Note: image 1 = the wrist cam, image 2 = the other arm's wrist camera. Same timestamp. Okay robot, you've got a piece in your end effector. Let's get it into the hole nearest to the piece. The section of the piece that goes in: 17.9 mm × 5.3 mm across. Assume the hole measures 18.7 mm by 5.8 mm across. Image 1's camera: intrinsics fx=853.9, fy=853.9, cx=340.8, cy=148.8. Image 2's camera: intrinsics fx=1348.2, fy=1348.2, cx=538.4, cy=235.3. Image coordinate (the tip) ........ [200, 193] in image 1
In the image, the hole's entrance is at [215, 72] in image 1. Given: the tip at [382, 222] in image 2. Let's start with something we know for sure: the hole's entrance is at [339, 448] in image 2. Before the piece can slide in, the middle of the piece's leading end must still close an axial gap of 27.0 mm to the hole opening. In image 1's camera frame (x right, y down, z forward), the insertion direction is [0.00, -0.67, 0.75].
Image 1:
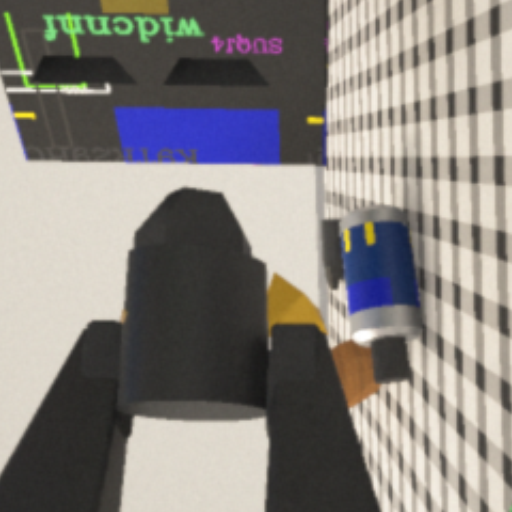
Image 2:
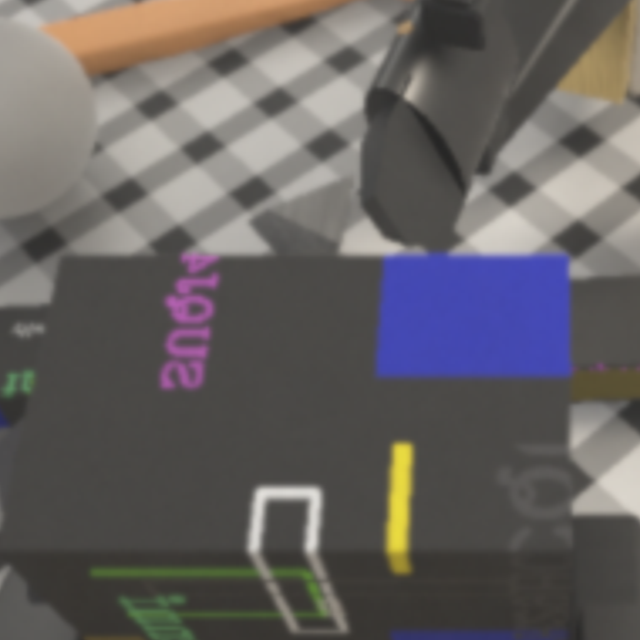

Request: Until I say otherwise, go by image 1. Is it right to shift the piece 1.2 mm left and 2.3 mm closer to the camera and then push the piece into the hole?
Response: Not yet. Swing the piece's tail end 8° left and 15° closer to the camera, pivoting on its tip. Roll it 23° counterclockwise, as seen from its tail end. Then make that move, and push it straight in.
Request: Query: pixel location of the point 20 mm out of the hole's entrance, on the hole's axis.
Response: [200, 150]
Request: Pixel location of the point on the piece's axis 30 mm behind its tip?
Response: [195, 393]
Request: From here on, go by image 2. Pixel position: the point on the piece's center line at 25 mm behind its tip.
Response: [454, 64]
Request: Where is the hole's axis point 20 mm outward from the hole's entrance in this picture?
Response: [354, 274]
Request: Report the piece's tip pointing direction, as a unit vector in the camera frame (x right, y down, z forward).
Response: [-0.28, 0.77, -0.57]
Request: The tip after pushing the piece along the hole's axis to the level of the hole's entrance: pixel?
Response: [365, 450]
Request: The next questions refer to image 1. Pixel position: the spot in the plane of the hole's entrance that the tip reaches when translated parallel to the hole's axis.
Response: [220, 83]
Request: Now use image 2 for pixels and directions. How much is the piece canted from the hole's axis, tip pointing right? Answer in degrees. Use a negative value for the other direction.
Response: -17
